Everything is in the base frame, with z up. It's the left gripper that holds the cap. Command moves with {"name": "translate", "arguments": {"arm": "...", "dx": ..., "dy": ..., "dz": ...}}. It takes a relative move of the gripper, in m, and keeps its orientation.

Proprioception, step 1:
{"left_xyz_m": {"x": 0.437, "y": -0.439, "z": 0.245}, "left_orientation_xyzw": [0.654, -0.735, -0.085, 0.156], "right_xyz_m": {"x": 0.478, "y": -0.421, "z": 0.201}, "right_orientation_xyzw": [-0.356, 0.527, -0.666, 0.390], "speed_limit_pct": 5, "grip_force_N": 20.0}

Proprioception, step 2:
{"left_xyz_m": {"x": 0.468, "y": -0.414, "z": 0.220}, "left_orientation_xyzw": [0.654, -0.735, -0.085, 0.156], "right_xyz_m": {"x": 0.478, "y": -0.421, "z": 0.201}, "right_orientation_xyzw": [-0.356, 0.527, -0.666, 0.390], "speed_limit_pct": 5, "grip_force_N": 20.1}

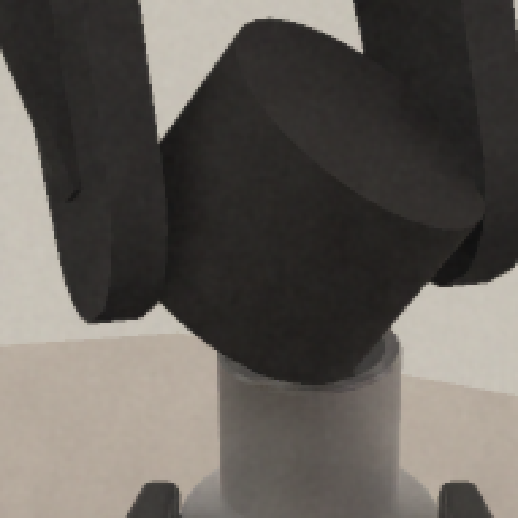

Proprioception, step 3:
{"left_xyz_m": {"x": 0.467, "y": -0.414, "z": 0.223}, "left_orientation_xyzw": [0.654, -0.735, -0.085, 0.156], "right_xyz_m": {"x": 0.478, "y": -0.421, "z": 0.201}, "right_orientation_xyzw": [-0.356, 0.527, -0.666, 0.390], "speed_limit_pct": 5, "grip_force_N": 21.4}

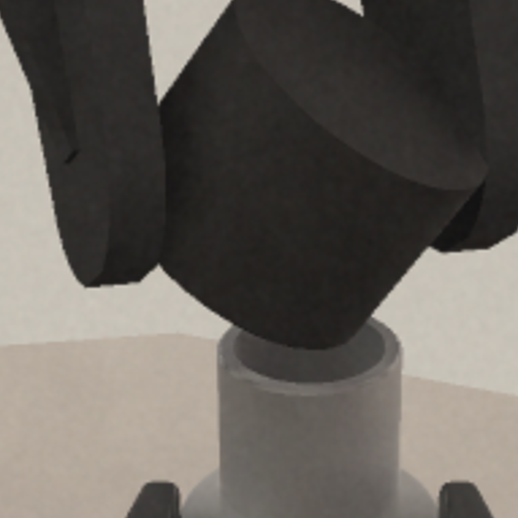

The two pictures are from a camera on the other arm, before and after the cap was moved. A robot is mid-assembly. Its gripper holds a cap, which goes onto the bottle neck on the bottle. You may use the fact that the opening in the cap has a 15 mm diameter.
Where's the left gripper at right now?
{"x": 0.467, "y": -0.414, "z": 0.223}
